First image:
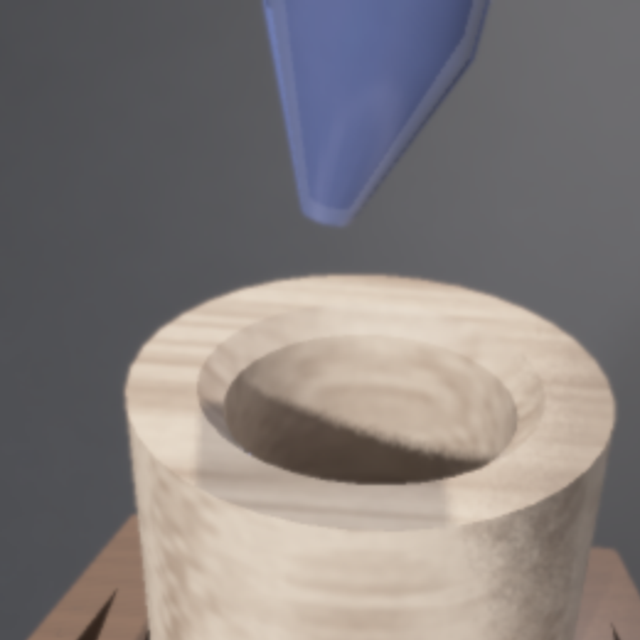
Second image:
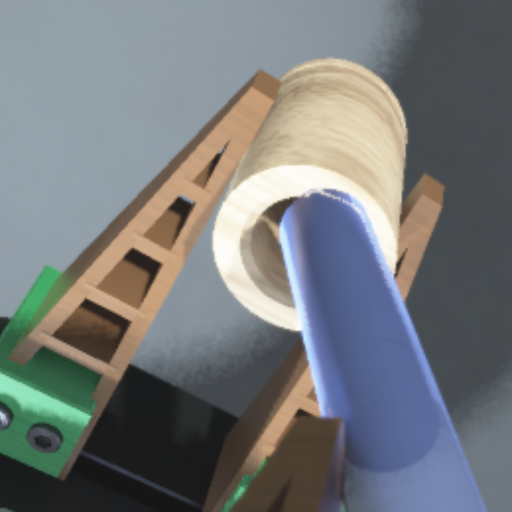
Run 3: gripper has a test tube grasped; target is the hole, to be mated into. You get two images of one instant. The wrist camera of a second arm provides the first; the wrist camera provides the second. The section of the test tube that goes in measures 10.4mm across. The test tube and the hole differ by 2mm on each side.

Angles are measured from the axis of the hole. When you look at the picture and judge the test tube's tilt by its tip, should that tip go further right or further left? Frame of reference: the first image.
The tip should go further right.
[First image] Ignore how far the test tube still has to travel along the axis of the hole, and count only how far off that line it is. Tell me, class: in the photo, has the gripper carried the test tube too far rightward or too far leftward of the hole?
It has carried it too far leftward.
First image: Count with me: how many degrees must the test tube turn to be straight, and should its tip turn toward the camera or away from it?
6 degrees, away from the camera.
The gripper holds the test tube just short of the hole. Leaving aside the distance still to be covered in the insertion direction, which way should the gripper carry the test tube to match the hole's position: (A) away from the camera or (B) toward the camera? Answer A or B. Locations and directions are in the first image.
B
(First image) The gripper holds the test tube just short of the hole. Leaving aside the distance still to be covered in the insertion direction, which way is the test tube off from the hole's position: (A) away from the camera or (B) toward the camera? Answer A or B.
A
